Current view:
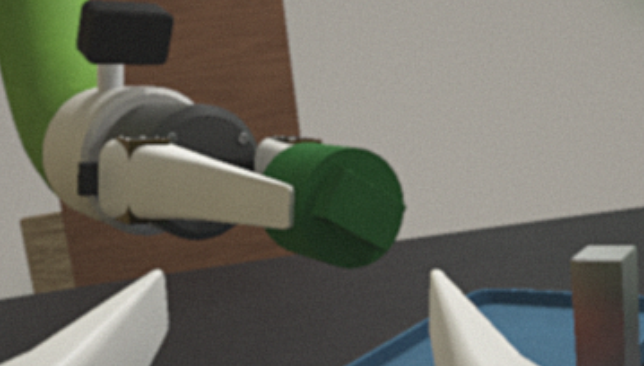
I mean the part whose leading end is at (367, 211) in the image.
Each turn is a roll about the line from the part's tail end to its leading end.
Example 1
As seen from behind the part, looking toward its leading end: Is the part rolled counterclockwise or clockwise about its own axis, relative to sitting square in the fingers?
Counterclockwise
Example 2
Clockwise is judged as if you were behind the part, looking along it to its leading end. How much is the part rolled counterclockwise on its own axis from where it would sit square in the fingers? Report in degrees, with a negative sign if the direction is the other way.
26
